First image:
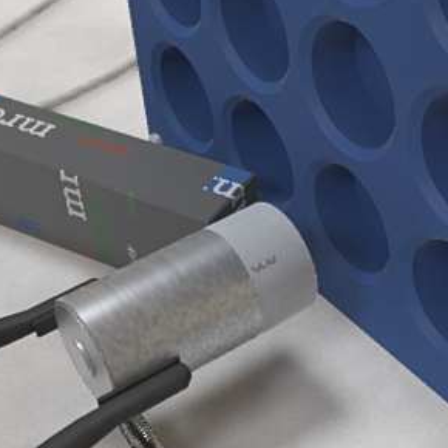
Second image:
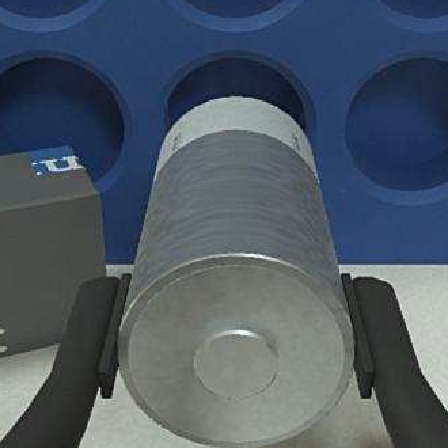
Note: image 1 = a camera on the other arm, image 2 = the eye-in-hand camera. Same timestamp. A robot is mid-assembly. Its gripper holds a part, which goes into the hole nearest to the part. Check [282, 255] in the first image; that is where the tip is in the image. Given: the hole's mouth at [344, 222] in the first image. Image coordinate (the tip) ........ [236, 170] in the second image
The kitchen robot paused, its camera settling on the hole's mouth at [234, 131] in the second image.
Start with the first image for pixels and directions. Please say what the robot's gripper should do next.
It's lined up and straight, so slide it straight in.
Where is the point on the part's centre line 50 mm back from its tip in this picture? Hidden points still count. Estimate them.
[84, 357]
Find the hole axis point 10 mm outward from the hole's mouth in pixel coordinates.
[309, 240]
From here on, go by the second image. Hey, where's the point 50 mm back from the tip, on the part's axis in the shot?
[236, 359]
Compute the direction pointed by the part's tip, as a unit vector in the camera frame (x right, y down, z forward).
[0.00, -0.41, 0.91]
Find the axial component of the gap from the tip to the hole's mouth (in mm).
17.7 mm
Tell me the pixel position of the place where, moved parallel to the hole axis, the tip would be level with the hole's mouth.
[236, 131]
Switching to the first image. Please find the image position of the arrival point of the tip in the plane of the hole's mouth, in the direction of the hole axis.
[344, 223]
